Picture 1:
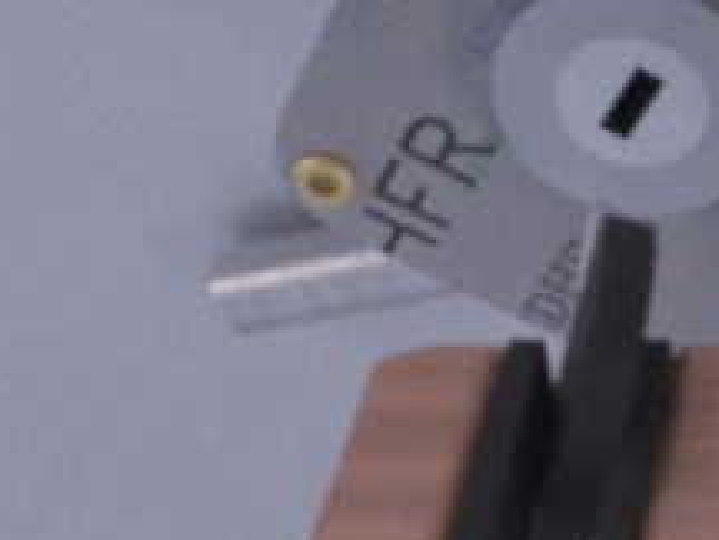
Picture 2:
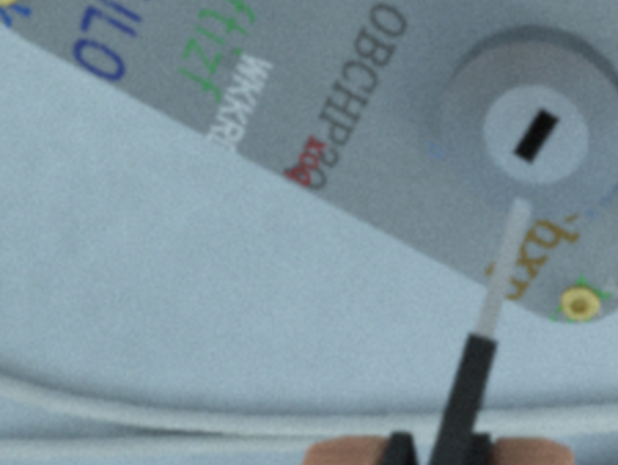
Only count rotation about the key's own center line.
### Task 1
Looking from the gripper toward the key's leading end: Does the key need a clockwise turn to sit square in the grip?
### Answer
No

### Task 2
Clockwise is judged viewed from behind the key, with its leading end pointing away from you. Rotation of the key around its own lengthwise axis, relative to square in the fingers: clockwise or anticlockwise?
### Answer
Clockwise

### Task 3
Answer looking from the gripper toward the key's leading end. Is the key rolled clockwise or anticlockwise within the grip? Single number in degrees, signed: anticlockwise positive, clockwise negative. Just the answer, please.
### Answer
-19
